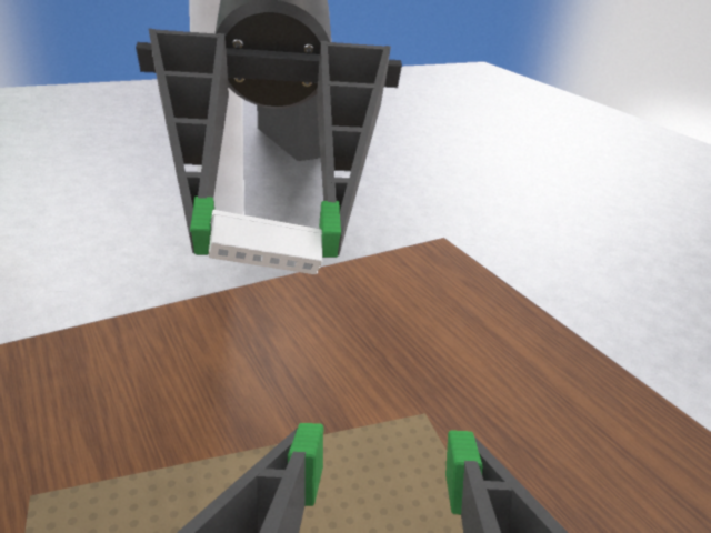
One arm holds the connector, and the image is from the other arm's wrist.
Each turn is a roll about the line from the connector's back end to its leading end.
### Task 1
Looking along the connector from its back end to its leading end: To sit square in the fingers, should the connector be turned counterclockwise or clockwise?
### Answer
Clockwise
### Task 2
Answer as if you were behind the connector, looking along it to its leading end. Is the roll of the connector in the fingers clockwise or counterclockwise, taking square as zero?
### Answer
Counterclockwise
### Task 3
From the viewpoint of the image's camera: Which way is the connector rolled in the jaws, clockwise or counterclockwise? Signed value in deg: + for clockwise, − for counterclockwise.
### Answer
13
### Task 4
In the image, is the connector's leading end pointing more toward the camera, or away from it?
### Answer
Toward
